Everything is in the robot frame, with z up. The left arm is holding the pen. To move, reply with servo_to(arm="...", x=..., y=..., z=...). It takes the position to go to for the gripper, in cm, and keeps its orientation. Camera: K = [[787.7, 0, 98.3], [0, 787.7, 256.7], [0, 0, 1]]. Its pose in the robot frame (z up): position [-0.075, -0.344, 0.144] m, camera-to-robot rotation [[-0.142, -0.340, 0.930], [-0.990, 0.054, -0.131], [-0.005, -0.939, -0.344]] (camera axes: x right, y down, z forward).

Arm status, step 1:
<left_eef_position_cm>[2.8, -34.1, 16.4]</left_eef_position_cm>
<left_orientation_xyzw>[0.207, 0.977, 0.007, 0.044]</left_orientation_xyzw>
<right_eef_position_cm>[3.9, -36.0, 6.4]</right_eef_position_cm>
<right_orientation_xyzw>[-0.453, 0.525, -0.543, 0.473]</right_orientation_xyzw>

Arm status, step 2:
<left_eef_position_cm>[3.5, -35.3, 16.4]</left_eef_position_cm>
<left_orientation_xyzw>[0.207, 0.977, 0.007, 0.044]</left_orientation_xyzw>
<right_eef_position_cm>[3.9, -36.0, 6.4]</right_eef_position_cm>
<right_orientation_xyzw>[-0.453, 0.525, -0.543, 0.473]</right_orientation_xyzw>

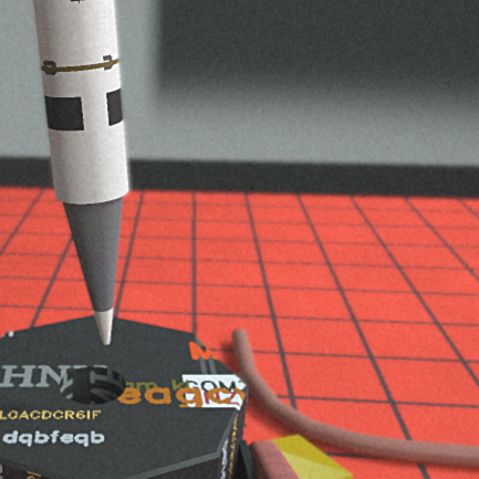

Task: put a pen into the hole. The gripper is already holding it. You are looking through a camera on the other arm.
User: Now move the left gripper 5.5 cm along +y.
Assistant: servo_to(arm="left", x=3.5, y=-29.8, z=16.4)

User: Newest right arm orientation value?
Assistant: [-0.453, 0.525, -0.543, 0.473]
